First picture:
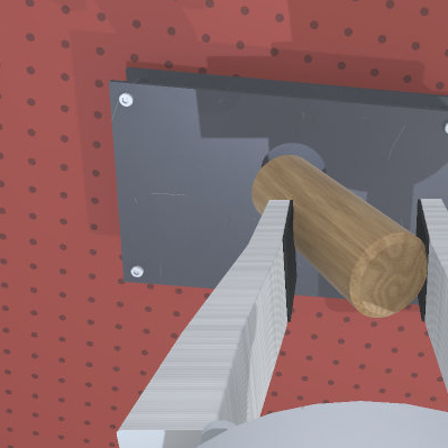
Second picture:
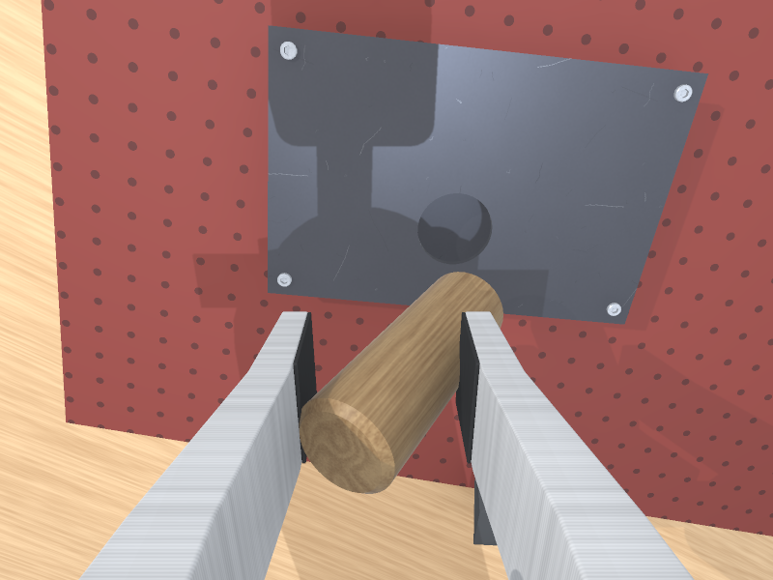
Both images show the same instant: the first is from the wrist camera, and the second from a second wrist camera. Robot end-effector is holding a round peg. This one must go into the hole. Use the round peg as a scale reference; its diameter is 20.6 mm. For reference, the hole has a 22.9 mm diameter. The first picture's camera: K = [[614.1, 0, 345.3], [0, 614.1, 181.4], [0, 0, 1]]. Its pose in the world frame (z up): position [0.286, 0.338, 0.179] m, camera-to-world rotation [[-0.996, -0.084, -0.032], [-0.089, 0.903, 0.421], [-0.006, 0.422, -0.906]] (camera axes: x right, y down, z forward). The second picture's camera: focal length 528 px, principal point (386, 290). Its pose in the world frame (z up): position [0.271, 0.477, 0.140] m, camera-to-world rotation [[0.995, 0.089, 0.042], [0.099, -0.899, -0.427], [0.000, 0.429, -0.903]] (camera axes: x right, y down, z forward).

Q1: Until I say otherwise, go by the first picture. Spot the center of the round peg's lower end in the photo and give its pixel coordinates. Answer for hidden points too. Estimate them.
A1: (282, 186)
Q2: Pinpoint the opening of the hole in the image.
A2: (293, 173)
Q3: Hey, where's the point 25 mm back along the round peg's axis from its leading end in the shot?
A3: (321, 218)
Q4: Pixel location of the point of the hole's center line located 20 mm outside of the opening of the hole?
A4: (288, 199)
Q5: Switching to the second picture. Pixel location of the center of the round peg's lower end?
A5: (467, 305)
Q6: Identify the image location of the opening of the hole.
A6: (454, 229)
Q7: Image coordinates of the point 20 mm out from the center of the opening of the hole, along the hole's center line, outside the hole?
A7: (463, 253)
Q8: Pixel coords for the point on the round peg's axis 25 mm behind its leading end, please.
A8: (425, 353)
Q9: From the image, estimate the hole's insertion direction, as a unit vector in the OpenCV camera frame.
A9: [0.00, -0.43, 0.90]
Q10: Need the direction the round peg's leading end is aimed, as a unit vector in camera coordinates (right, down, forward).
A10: [0.49, -0.41, 0.77]
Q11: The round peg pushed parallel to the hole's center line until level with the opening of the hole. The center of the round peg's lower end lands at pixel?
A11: (453, 260)
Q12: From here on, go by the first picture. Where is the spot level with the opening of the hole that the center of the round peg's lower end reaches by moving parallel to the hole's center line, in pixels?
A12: (291, 146)
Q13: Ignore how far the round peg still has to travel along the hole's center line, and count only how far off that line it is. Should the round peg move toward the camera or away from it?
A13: away
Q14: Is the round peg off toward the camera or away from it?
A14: toward
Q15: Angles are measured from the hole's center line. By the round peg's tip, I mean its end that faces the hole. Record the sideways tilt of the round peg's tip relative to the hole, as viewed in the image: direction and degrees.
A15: Left, 28.0°
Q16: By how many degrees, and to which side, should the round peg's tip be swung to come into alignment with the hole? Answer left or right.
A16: 28.0 degrees, right
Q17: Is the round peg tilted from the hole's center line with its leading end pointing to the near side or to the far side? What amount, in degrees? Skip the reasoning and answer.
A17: 10.2° to the far side
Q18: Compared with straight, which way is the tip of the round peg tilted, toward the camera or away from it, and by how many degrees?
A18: Away from the camera, 10.2°
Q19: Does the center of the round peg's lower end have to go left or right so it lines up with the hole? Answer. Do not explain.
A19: right
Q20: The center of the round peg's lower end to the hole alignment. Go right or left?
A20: right
